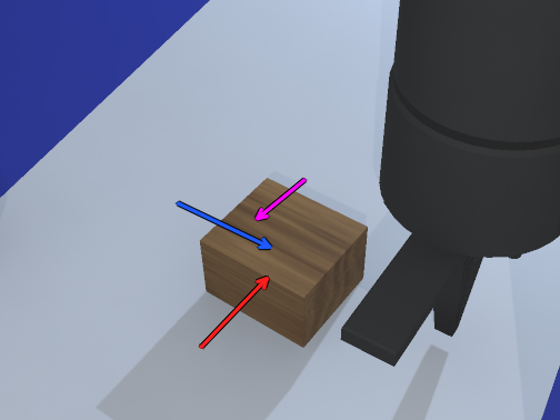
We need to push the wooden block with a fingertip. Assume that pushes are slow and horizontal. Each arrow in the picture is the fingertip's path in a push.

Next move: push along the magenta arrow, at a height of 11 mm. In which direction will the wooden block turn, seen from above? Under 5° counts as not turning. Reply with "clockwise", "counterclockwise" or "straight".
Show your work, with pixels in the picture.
The push goes from (304, 180) to (257, 218).
In the picture, it goes mostly left.
The center of mass is at (284, 259). Projected to the push's height, it's at (284, 264).
The push's line passes above the center of mass.
Pushing left, above the center of mass, turns it counterclockwise.
Answer: counterclockwise
